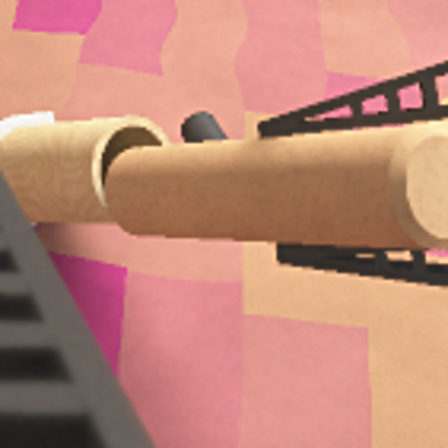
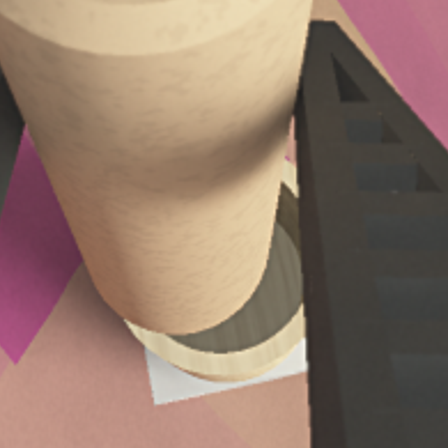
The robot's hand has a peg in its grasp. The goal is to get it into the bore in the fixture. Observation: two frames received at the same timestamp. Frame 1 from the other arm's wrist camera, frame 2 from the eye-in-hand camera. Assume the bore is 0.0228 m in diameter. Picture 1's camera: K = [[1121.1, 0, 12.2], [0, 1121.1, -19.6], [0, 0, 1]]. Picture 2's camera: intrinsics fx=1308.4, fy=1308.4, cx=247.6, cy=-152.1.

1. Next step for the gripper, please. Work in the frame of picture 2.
Tilt the peg's back end 5 degrees toward the bottom of the picture, pivoting on its leading end. Shift the peg 0.52 cm right and 0.13 cm toward the bottom of the picture. Then slide it straight in.
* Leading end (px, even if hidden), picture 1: [137, 191]
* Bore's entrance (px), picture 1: [135, 170]
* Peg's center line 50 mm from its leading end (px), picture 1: [265, 189]
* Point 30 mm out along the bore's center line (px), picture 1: [216, 167]
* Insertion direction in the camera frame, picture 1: [-0.54, 0.16, 0.83]
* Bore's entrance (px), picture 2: [221, 252]
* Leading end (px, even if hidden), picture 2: [177, 240]
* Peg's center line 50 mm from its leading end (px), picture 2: [163, 116]
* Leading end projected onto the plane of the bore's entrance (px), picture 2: [178, 241]
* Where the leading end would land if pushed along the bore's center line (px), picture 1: [134, 191]
